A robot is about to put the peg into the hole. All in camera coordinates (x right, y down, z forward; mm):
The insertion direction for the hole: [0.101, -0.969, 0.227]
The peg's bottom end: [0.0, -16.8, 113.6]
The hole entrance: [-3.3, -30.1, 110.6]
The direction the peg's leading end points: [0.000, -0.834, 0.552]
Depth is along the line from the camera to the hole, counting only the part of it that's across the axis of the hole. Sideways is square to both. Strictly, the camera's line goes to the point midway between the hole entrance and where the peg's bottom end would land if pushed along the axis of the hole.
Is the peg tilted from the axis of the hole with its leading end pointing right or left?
Left

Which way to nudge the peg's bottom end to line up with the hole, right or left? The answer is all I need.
Left

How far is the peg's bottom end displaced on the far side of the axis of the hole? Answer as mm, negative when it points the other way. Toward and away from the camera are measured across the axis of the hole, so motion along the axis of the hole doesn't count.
5.6

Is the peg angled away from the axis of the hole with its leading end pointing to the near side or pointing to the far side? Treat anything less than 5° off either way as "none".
Far side
